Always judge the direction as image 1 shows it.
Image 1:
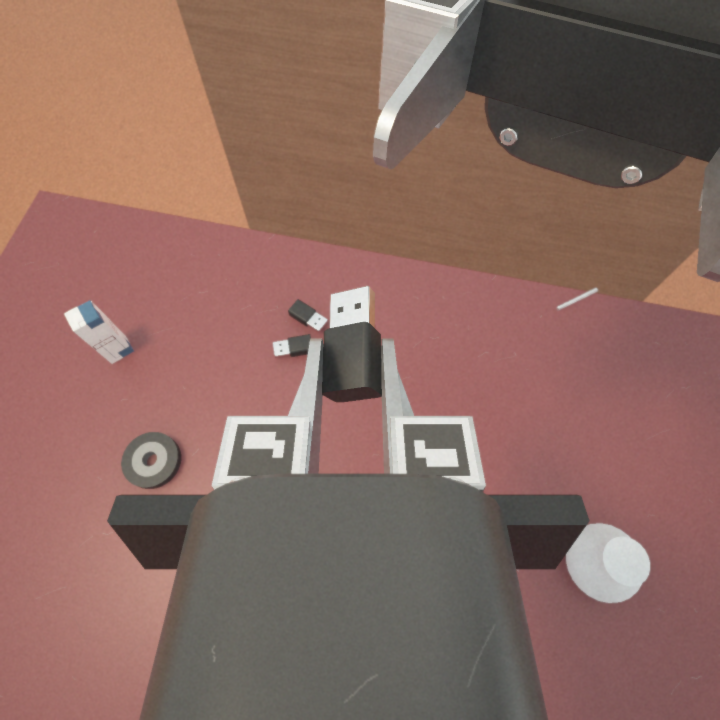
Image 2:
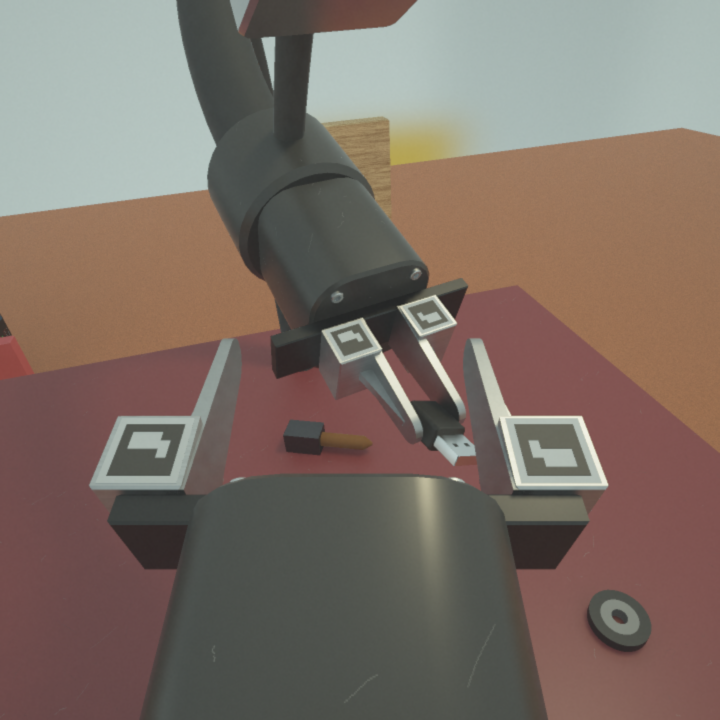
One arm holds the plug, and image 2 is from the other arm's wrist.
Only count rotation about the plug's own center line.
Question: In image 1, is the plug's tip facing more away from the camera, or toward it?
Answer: away
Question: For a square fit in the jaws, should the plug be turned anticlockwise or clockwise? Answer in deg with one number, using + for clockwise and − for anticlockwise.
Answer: 25
